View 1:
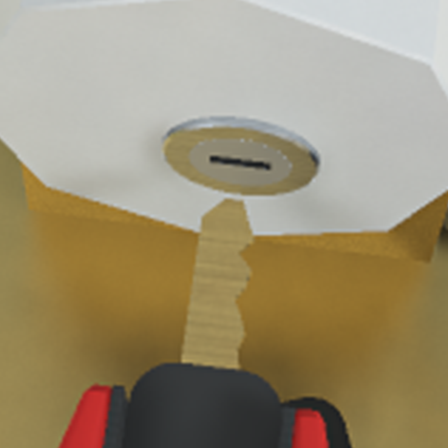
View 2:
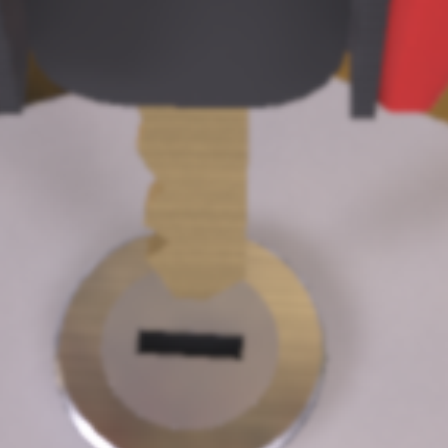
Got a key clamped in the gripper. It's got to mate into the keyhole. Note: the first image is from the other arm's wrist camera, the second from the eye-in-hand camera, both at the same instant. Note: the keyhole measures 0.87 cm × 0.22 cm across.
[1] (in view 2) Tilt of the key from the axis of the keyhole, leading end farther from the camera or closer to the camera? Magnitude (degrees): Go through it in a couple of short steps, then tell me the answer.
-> Leading end at (191, 289)
30 mm back along its center line: (188, 31)
If it were straight, that would be at (181, 97)
The difference has a component of 69.5 px farther from the camera
At about 12.73 px/mm, that's 69.5 / 12.73 = 5.5 mm
Its back end leans asin(5.5 / 30) = 11° that way, so its leading end points closer to the camera
=> closer, 11 degrees

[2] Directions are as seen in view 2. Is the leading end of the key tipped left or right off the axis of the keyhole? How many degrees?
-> left, 1 degree

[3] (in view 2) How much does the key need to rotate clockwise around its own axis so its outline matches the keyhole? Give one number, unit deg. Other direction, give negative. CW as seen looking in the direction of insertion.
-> 3

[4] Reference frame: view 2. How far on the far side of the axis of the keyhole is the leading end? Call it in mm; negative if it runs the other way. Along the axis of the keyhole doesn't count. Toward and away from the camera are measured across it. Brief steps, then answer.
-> View 2: leading end at (191, 289), keyhole at (190, 344)
View 1: leading end at (235, 201), keyhole at (240, 162)
Let g be the gap along the axis, d the offset away from view 2's camera, and s the offset to the right in view 2
s ≈ 0.4 mm
In view 2 it looks 4.4 mm out along the axis: 0.39 g + 0.92 d = 4.4
In view 1 it looks 5.4 mm out along the axis: 0.9 g + 0.43 d + 0.07 s = 5.4
Solving: g = 4.6 mm, d = 2.8 mm
=> 2.8

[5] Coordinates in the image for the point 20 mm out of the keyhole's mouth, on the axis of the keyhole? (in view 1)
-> (221, 294)

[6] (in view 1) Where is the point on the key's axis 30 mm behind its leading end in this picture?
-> (205, 412)

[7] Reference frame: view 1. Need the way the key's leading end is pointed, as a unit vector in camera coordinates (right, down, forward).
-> [0.14, -0.97, 0.21]

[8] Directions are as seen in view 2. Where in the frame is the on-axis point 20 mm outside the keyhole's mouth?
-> (183, 235)

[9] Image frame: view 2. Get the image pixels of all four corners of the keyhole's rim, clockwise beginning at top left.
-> (137, 329), (244, 335), (242, 360), (135, 354)

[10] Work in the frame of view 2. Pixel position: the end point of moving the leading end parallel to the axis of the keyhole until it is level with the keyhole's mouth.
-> (193, 312)

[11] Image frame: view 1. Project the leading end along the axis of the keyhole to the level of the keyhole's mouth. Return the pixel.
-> (239, 171)
